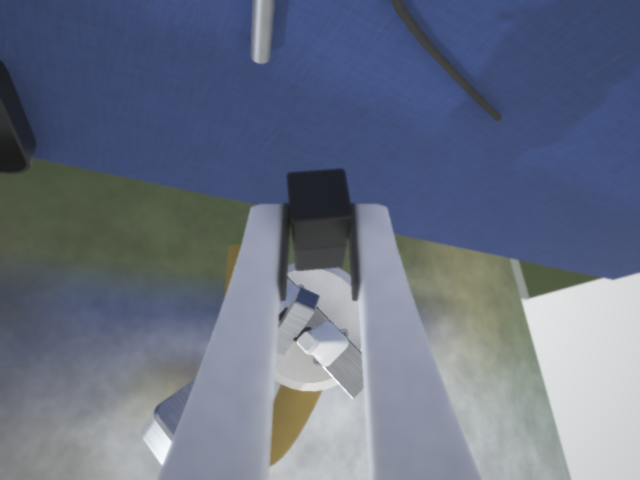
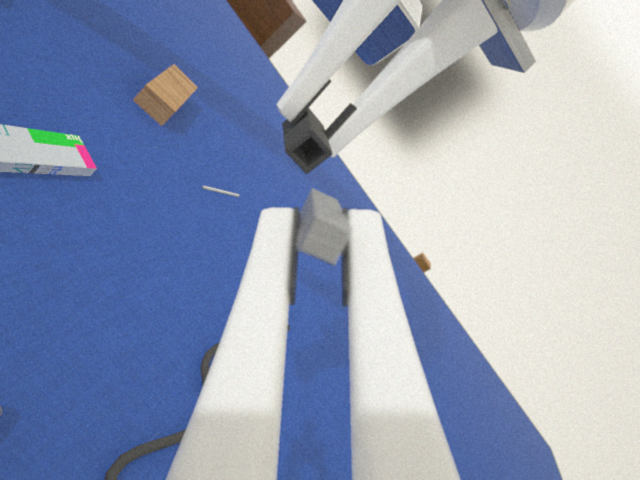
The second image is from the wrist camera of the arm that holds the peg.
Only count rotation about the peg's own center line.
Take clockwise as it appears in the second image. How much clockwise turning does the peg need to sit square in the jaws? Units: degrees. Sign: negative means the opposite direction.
-24

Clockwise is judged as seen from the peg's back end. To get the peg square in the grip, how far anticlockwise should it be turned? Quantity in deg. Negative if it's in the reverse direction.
24
